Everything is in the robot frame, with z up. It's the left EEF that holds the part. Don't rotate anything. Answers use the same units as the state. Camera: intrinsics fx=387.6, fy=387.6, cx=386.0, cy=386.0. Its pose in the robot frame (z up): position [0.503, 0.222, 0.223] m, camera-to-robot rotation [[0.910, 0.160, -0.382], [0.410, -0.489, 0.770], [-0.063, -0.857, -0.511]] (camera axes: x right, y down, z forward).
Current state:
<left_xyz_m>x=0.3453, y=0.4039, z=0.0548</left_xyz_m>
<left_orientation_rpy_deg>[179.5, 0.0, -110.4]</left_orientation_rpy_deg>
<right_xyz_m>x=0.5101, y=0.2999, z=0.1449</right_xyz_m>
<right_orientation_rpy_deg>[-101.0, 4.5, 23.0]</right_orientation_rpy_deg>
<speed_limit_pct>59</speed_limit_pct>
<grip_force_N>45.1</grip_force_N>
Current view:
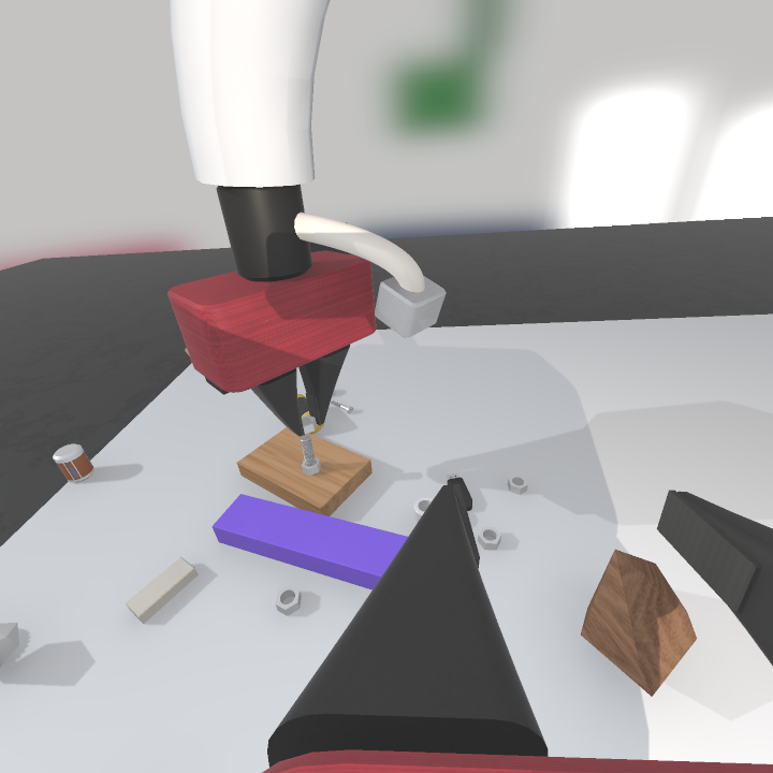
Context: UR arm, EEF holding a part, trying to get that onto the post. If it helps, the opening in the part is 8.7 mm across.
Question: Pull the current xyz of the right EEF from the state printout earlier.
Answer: x=0.5101, y=0.2999, z=0.1449
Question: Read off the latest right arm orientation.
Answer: [-101.0, 4.5, 23.0]
